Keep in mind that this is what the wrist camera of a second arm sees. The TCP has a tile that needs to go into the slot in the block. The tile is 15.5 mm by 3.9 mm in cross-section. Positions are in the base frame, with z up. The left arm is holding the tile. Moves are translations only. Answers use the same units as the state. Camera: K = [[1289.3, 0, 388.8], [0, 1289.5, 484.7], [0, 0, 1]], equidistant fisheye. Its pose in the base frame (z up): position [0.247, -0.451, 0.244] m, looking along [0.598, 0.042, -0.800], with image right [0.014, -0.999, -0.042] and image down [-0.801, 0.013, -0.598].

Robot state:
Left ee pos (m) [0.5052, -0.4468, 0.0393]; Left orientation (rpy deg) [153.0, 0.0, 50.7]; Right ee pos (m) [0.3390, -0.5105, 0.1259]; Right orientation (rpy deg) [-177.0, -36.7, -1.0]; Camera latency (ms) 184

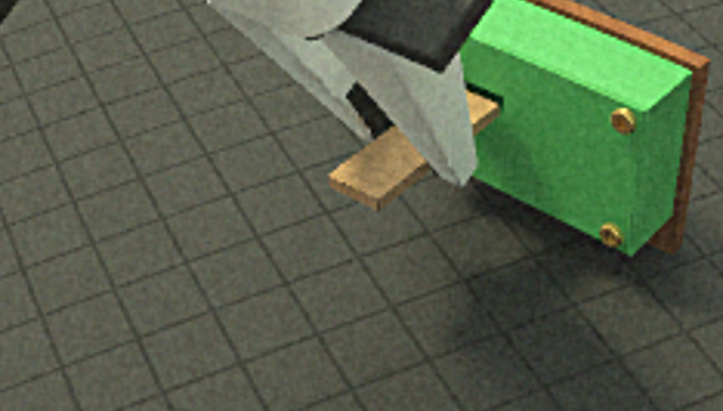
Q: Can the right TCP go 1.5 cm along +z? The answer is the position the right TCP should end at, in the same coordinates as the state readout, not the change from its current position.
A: [0.3390, -0.5105, 0.1409]
